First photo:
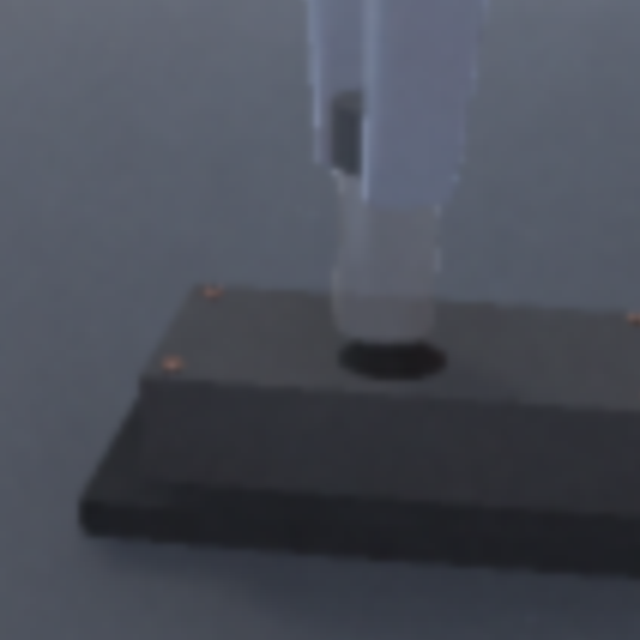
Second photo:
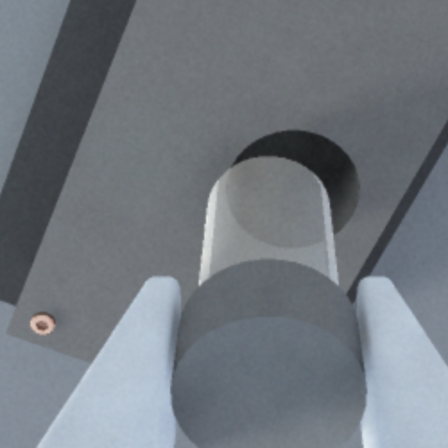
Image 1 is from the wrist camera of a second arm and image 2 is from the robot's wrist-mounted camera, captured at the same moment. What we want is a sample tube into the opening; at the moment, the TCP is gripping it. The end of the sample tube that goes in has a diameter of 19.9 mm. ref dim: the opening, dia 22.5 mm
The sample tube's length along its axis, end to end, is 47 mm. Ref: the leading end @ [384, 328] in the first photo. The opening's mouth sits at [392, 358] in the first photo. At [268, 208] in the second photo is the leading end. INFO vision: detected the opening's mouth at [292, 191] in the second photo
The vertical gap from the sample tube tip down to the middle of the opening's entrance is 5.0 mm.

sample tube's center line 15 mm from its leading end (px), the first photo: [386, 258]
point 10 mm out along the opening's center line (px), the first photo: [394, 312]
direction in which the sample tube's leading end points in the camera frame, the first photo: [-0.02, 0.91, 0.41]
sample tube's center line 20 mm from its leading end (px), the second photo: [268, 275]
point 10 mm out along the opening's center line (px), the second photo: [294, 220]
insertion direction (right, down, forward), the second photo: [0.00, -0.48, 0.88]
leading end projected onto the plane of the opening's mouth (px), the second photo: [268, 193]
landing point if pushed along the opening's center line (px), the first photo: [383, 351]
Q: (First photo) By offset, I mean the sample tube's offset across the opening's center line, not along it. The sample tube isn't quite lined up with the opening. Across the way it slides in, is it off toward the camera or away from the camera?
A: away
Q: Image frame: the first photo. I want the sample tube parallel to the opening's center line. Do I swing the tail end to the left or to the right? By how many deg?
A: 0 degrees
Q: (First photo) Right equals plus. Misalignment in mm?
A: -2 mm
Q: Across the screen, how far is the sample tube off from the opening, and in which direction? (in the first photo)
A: 2 mm to the left
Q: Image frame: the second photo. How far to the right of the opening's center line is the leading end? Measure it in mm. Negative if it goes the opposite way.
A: -4
